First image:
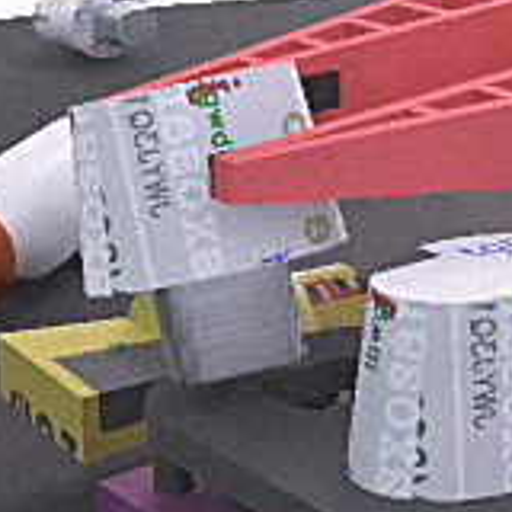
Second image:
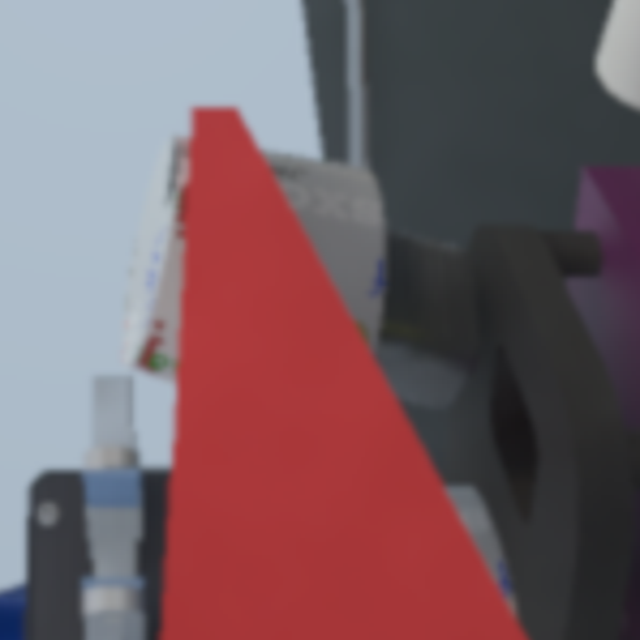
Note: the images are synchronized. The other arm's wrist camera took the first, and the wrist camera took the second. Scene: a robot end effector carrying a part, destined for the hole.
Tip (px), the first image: [237, 368]
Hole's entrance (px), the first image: [332, 382]
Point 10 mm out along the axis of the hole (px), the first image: [333, 304]
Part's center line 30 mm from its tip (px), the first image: [187, 115]
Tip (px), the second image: [455, 328]
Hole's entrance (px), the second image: [512, 432]
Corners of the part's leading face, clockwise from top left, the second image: [471, 244], [482, 364], [438, 415], [432, 296]
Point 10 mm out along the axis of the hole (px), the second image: [410, 431]
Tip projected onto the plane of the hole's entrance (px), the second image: [488, 329]
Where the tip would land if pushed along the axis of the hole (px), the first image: [238, 395]
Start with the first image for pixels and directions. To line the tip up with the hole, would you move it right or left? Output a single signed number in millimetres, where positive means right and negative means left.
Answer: 11
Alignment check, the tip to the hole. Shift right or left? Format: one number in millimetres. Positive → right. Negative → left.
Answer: 11
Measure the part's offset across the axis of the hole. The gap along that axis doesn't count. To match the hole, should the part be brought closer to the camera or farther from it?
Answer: Farther
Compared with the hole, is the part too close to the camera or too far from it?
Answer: Too close
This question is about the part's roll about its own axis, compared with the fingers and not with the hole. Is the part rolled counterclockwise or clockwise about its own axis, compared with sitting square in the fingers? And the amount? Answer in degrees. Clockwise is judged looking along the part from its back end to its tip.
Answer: Clockwise, 20.4°
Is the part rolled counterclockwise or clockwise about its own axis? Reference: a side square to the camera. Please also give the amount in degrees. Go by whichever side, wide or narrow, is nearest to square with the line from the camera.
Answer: Counterclockwise, 12.9°
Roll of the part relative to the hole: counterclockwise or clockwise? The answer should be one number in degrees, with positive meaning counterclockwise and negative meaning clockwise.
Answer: -20.5
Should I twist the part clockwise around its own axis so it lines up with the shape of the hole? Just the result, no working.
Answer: No
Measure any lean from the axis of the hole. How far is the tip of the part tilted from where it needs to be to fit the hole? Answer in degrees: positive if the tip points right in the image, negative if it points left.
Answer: +10.8°
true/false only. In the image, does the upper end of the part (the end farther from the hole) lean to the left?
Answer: true
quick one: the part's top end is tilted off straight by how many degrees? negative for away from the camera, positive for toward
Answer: -13.0°
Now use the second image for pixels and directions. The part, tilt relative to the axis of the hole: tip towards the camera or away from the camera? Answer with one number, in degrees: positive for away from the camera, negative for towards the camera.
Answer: 10.1
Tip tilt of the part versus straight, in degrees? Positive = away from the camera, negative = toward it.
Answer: +10.1°
